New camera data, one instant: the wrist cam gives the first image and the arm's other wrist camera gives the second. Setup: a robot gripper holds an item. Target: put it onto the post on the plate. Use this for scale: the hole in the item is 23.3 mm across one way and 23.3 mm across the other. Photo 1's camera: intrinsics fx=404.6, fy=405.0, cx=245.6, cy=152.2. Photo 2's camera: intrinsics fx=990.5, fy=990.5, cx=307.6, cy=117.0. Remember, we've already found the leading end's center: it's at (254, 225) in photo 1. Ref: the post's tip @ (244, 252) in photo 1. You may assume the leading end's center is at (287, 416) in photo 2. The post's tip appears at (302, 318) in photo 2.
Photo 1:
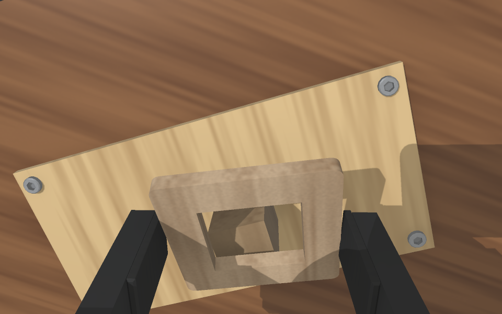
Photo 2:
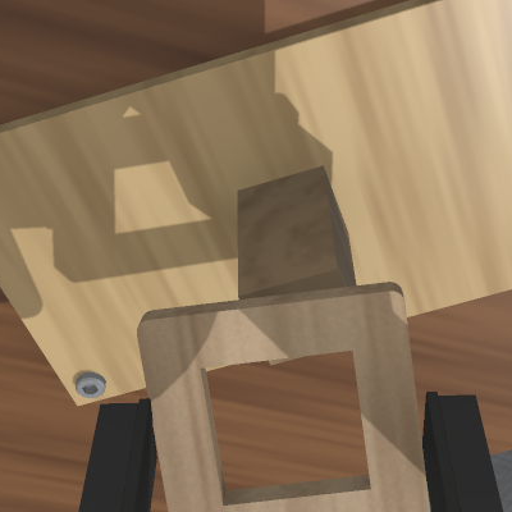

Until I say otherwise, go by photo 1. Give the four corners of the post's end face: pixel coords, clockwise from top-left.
(207, 234), (264, 220), (280, 269), (225, 281)

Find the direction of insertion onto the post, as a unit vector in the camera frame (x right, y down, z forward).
[0.05, -0.35, 0.93]

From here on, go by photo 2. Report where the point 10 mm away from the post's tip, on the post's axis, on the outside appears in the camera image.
(306, 365)

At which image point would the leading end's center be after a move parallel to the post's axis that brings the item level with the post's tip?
(285, 378)

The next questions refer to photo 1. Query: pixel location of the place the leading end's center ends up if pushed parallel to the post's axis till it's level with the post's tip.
(255, 210)

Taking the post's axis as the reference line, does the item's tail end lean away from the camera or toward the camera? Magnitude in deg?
21° away

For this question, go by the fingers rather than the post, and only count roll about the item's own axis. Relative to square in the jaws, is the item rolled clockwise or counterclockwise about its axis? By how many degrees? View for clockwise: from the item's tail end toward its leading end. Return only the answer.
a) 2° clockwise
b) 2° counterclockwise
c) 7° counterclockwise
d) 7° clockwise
c

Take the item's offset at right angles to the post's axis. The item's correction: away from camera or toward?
Away from the camera.

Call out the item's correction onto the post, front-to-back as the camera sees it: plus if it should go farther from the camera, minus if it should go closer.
+13.3 mm

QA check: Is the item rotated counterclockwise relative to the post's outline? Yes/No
No

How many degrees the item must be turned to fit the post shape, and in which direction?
10° counterclockwise

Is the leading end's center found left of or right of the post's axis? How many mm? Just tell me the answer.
2.0 mm right

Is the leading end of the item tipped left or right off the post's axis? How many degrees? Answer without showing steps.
6° left

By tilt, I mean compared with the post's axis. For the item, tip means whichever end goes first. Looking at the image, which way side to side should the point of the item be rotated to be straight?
Right
